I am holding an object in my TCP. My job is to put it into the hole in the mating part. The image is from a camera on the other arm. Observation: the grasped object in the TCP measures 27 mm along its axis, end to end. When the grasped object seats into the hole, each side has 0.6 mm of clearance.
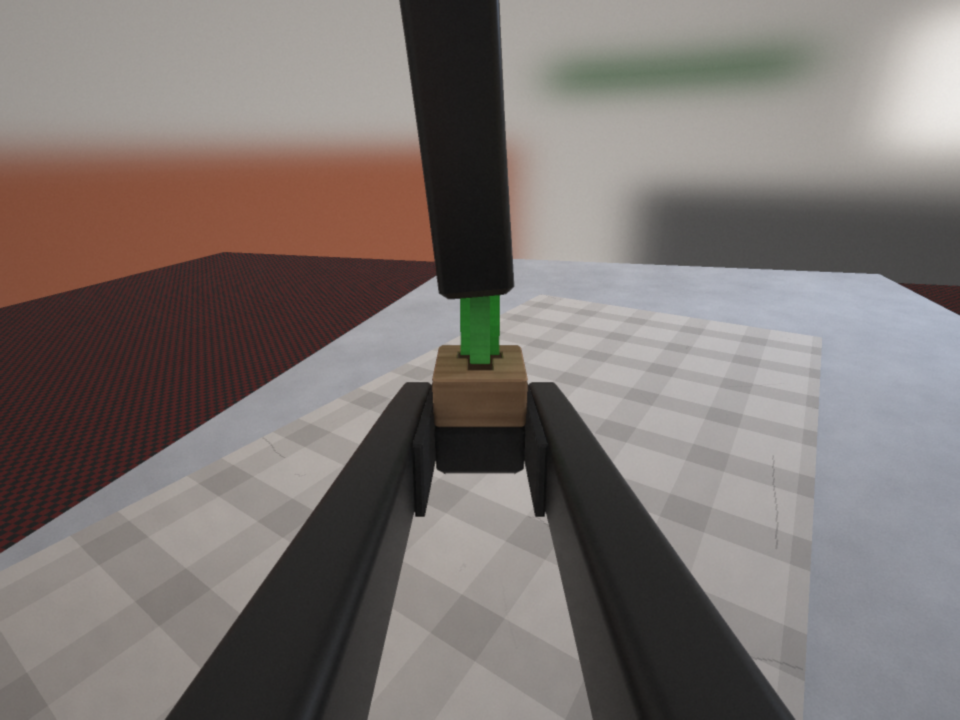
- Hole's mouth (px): (479, 360)
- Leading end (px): (480, 358)
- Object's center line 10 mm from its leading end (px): (480, 312)
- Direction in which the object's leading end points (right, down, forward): [0.00, 0.95, 0.30]
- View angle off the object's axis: 73°
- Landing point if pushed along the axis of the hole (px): (480, 360)
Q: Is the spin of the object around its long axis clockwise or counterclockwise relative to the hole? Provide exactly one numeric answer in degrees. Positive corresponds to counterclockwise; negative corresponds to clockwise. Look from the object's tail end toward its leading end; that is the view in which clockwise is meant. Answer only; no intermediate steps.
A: 0
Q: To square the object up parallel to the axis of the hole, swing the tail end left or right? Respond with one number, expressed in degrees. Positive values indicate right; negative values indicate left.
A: 0
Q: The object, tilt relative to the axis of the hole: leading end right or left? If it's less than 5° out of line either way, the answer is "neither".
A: neither
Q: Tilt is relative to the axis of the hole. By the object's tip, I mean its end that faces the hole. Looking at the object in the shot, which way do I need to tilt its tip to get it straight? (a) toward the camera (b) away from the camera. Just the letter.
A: b
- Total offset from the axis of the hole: 0.0 mm
